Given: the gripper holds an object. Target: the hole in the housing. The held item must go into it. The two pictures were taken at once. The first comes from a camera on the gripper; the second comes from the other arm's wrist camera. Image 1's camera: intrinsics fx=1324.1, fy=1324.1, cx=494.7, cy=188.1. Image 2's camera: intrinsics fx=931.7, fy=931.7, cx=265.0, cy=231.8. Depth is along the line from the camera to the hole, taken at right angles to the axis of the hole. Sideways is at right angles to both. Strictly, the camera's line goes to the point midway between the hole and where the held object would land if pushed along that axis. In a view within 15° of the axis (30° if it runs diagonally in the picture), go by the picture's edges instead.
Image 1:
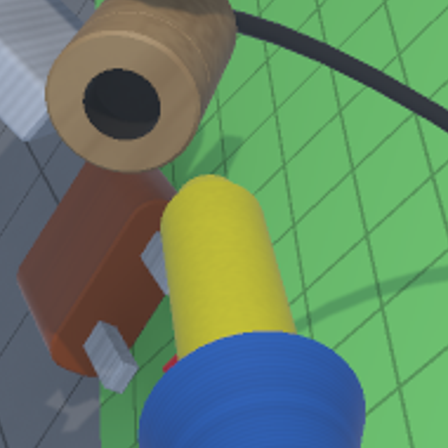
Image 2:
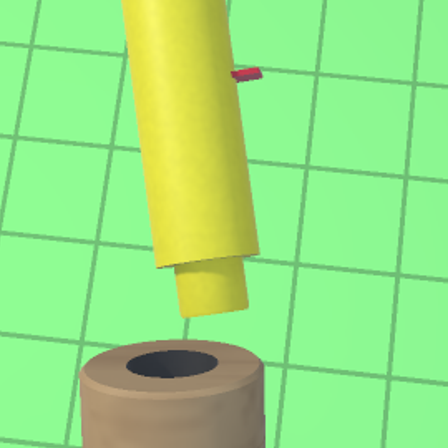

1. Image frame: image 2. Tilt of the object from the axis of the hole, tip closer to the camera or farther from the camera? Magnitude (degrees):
closer, 14 degrees
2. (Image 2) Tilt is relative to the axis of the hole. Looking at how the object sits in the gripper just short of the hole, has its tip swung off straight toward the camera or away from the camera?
Its tip has swung 14° toward the camera.
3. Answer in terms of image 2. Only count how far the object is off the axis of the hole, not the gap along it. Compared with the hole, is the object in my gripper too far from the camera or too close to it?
It's too far from the camera.
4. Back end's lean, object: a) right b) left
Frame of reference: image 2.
b
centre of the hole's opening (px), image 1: [122, 104]
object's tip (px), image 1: [208, 202]
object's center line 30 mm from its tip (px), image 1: [244, 377]
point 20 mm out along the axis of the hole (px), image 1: [65, 194]
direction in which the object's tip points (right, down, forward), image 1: [-0.28, -0.45, 0.85]
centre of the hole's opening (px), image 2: [172, 363]
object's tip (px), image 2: [215, 313]
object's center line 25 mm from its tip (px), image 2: [179, 47]
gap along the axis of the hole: 0.09 cm
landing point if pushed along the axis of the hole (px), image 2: [215, 323]
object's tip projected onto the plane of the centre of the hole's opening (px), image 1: [209, 198]
